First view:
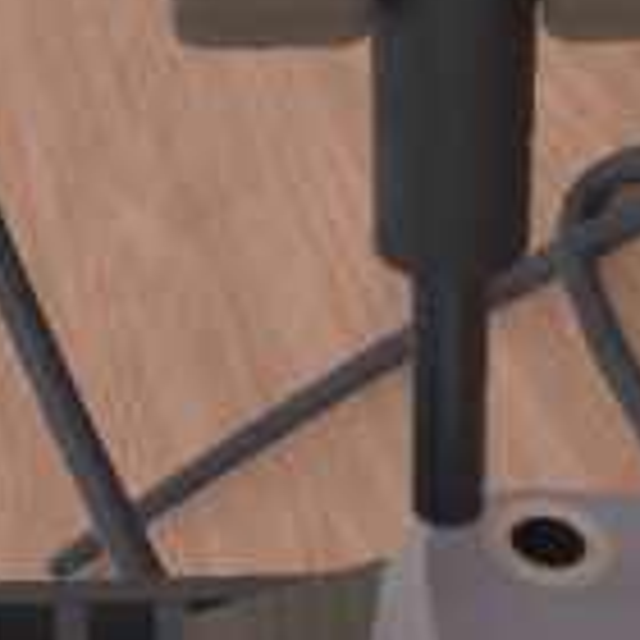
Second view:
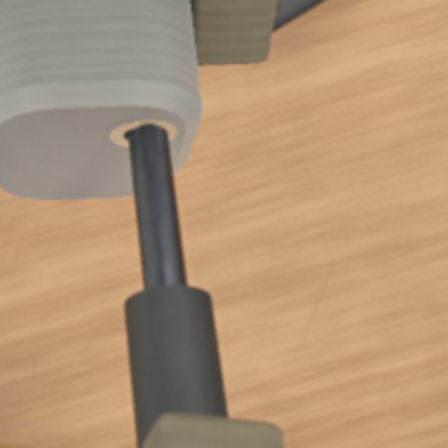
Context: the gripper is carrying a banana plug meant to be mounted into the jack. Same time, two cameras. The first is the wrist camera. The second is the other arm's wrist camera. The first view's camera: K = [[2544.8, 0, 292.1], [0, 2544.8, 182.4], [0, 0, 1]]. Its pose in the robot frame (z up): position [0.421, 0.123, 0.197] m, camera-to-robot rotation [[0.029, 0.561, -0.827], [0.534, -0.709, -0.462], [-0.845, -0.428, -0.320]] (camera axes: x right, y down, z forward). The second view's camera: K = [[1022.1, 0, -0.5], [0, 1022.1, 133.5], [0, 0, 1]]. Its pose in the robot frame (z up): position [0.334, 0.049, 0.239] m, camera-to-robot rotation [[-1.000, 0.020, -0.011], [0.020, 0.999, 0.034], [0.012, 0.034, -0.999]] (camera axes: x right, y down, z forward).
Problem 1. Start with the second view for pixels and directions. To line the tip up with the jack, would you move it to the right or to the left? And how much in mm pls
0 mm
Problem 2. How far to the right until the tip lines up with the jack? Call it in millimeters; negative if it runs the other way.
0
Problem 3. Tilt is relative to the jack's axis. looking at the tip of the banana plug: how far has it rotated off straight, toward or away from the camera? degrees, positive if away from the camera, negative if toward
+7.6°
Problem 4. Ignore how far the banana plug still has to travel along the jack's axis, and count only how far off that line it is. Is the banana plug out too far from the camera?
No
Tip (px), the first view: (447, 511)
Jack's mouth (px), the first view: (548, 542)
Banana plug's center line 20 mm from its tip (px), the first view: (451, 205)
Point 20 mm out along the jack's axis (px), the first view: (614, 244)
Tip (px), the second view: (147, 130)
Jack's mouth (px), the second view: (143, 134)
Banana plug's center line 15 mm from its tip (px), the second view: (163, 271)
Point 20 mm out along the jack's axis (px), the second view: (160, 323)
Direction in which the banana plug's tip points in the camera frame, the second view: [-0.02, -0.85, 0.53]
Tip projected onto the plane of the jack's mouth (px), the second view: (145, 110)
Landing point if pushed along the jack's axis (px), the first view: (441, 542)
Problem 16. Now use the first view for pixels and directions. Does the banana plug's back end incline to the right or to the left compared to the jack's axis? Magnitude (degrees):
7.5° left
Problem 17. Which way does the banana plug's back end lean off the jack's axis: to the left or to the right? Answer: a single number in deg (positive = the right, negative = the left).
-7.5
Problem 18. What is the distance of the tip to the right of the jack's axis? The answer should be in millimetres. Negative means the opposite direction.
-6
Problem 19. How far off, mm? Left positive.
6 mm
